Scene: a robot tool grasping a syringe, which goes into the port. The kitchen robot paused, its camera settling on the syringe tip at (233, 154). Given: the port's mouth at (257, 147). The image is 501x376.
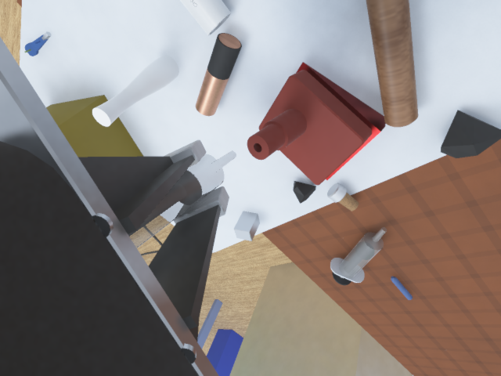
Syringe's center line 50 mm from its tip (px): (172, 195)
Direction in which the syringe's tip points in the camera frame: [0.56, -0.49, 0.67]
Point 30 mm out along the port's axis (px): (226, 169)
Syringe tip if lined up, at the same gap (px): (243, 157)
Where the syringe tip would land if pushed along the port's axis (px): (248, 144)
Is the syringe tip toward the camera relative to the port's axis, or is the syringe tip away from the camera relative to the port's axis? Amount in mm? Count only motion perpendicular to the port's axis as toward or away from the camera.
Away, 5.4 mm
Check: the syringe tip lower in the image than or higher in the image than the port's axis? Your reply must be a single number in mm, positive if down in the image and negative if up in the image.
-5.0
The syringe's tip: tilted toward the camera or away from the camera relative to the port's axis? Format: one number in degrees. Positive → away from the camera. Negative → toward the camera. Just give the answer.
2
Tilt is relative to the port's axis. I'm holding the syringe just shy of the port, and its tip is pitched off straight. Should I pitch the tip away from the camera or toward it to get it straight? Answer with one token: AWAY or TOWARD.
TOWARD
